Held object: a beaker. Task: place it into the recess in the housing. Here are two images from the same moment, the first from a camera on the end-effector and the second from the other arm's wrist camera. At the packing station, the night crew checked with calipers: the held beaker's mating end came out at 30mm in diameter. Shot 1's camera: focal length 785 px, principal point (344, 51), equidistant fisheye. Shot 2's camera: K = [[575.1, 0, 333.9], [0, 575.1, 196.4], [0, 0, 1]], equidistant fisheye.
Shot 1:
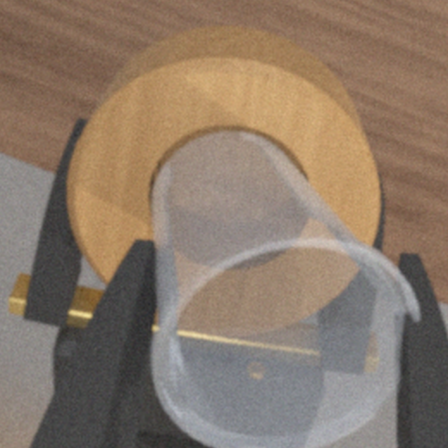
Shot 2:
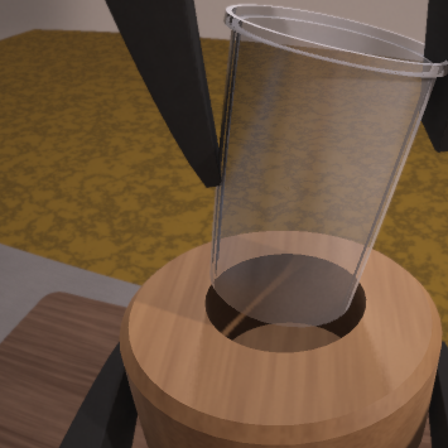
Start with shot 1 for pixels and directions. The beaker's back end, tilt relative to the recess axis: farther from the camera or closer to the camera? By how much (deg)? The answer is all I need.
closer, 1°
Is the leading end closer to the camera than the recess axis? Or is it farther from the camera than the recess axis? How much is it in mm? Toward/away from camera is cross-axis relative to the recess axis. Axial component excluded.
closer, 1.5 mm
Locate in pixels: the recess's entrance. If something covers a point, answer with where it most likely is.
(229, 200)
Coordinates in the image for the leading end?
(226, 200)
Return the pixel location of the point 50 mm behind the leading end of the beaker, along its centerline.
(287, 349)
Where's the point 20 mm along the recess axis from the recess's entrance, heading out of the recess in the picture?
(226, 250)
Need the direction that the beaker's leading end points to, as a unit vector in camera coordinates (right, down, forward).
[-0.31, -0.27, 0.91]
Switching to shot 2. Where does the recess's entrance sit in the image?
(285, 297)
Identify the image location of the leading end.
(281, 281)
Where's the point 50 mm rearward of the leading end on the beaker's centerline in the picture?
(336, 42)
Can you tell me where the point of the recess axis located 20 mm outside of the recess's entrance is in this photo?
(283, 213)
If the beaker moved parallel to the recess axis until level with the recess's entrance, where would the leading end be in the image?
(282, 293)
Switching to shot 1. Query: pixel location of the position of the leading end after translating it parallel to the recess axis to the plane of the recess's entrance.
(227, 193)
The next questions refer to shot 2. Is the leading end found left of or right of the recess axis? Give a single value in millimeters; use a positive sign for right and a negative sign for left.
-0.7
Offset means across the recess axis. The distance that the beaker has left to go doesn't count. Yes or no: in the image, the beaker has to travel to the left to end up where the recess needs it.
No
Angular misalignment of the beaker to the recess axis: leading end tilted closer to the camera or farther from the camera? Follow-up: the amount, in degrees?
closer, 2°
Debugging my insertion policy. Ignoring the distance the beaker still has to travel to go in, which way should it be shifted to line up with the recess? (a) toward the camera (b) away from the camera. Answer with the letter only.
a
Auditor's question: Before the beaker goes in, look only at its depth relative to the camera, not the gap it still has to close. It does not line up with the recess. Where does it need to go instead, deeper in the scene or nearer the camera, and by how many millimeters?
Nearer the camera, 1.5 mm
